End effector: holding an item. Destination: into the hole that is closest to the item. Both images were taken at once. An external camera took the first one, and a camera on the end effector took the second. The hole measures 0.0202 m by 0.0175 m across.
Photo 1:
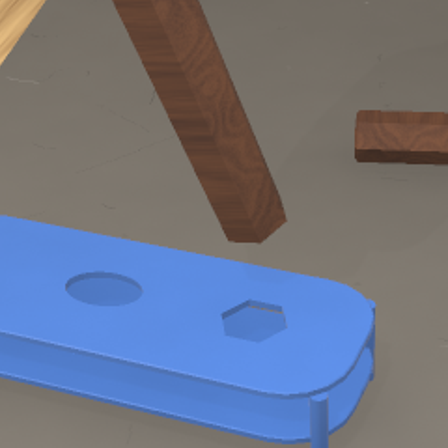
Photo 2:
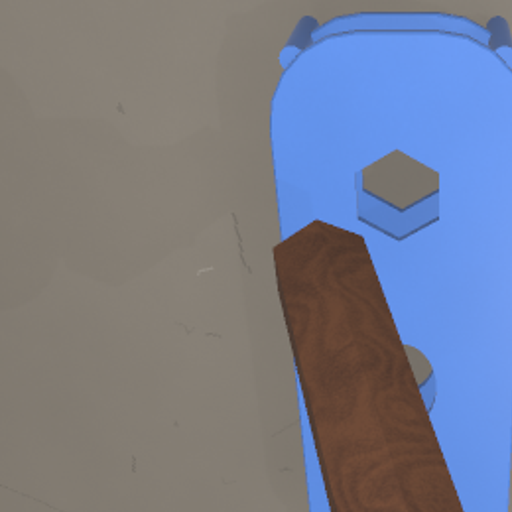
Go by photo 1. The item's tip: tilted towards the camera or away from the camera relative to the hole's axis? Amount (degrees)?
Away, 10°
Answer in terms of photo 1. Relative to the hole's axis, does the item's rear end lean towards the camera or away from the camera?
Towards
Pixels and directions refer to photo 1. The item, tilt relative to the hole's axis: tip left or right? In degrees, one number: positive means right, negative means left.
16
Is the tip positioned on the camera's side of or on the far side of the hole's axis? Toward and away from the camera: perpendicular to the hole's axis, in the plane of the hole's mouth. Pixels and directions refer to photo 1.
Far side
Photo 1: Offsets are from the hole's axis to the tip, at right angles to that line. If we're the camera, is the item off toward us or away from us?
away from us
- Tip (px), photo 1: (256, 222)
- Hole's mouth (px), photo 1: (254, 320)
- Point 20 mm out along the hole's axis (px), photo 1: (250, 262)
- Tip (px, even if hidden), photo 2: (318, 260)
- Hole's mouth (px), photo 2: (397, 196)
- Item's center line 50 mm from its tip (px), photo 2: (373, 442)
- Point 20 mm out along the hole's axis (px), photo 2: (393, 235)
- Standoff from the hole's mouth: 22.8 mm
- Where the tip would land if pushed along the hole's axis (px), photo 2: (330, 214)
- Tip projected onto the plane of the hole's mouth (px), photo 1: (260, 289)
